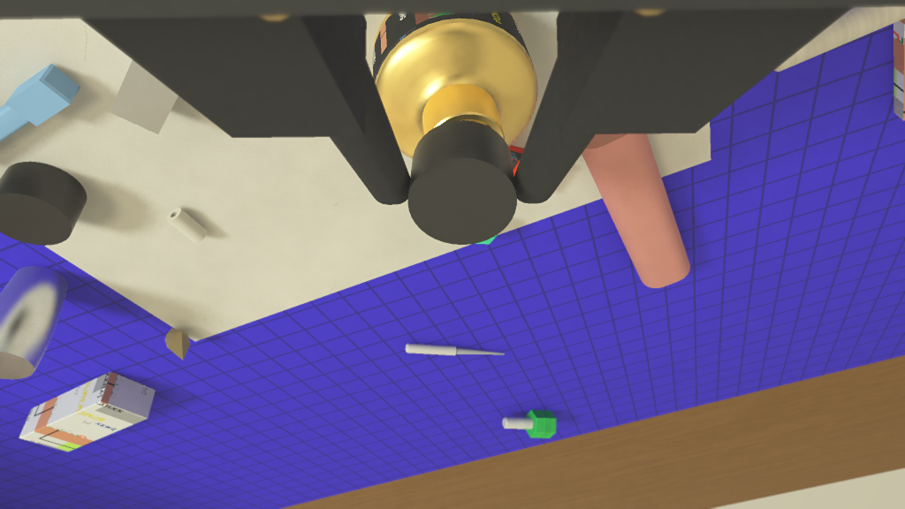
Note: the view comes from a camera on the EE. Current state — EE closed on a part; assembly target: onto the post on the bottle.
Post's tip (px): (465, 146)
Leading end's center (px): (462, 164)
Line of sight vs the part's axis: 34°
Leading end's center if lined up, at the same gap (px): (470, 170)
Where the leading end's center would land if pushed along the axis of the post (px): (457, 140)
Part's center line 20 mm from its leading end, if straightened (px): (470, 206)
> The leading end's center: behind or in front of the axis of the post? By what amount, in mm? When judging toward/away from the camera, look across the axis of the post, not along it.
In front, 3.3 mm
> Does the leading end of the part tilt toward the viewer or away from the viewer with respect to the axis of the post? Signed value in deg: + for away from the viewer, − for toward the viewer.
7
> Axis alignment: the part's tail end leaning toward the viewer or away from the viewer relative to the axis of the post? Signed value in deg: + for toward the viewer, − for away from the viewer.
7
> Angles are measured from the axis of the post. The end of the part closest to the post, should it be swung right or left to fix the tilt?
It should be swung left.
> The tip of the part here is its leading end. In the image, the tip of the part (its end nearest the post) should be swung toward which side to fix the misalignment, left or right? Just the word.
left
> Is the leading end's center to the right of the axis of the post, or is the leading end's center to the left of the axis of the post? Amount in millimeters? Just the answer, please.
Left, 2.5 mm
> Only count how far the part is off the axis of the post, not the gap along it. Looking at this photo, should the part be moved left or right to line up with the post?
It should be moved right.
